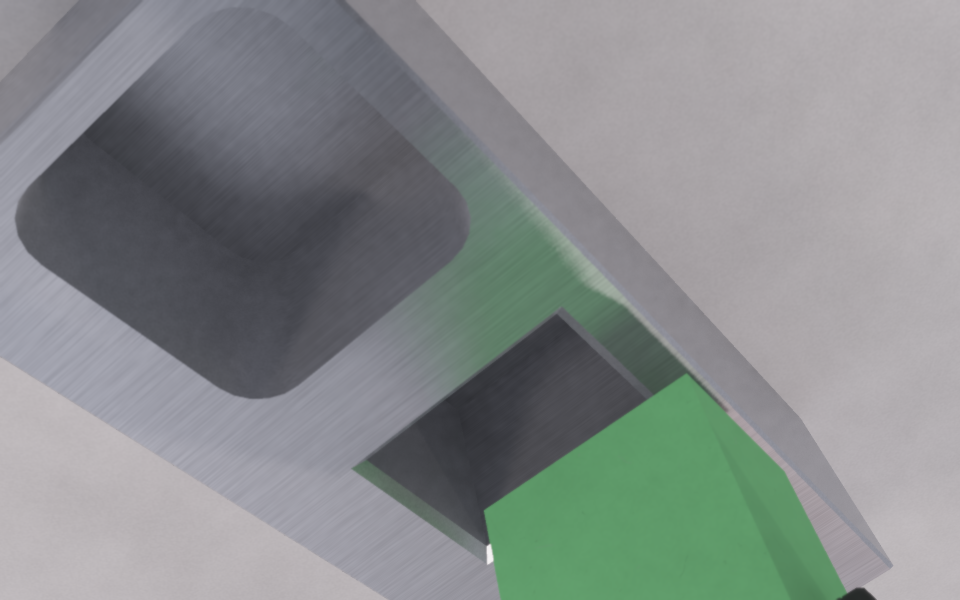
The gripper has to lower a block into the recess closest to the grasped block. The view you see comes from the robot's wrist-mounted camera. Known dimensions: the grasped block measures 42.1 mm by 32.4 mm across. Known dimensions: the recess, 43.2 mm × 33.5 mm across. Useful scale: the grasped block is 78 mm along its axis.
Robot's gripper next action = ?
Swing the block's back end 2 degrees to the near side, pivoting on its tip. Move the block 16.6 mm left and 8.2 mm to the near side. Then guide it straight in.
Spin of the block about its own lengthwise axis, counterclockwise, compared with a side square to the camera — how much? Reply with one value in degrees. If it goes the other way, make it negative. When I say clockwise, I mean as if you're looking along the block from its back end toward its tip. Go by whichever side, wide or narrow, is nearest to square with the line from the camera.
22
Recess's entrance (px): (521, 446)
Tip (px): (635, 489)
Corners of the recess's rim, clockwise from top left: (367, 467), (559, 320), (670, 426), (488, 554)
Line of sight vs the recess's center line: 44 degrees
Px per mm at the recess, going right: 5.6
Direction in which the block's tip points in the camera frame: [-0.14, -0.59, 0.80]
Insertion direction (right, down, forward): [-0.15, -0.55, 0.82]
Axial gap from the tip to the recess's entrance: 10.4 mm
